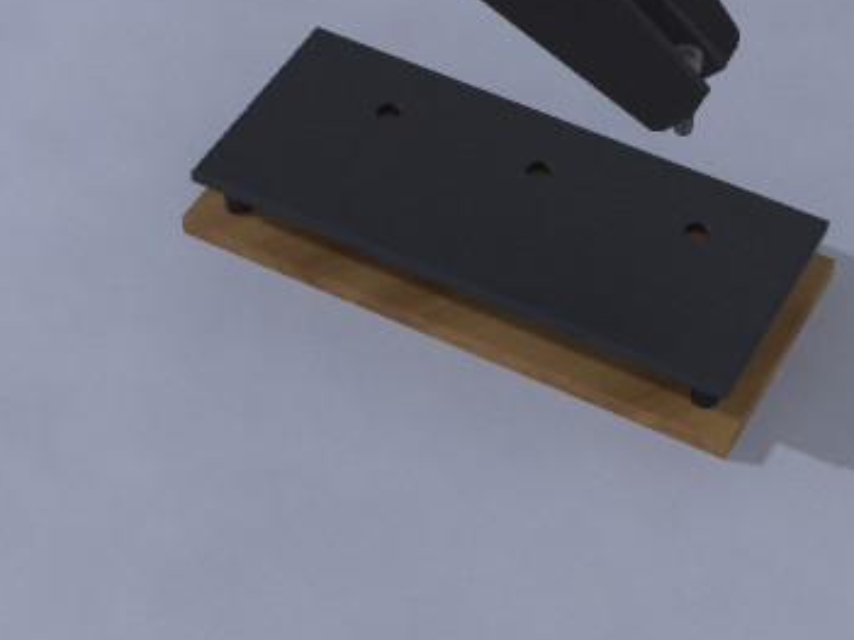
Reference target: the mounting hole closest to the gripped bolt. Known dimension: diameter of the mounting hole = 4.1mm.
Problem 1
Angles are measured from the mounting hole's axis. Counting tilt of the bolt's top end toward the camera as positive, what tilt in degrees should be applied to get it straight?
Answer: -6°
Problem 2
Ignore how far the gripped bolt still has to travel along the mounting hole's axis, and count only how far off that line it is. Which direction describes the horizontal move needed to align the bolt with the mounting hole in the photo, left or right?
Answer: Right
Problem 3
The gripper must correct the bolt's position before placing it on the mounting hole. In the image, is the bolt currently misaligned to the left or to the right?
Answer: To the left
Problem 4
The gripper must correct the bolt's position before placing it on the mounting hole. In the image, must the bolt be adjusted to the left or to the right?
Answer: To the right
